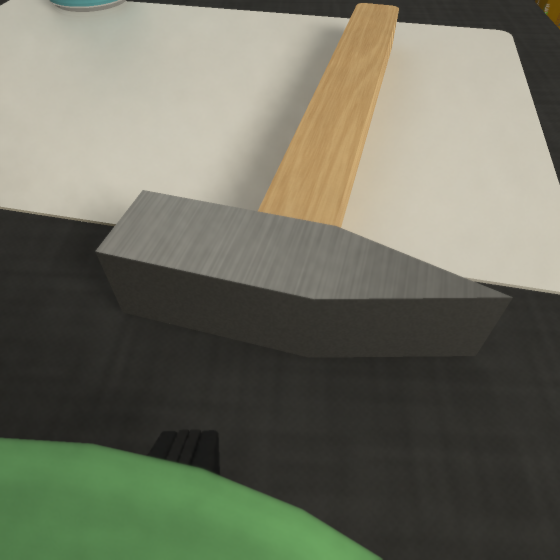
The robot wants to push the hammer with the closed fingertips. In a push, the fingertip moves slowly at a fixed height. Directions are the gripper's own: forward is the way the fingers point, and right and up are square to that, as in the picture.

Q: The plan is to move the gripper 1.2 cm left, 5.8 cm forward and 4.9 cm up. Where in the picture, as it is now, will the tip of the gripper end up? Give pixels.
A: (182, 231)

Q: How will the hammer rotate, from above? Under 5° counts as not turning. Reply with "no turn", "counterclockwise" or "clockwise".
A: clockwise
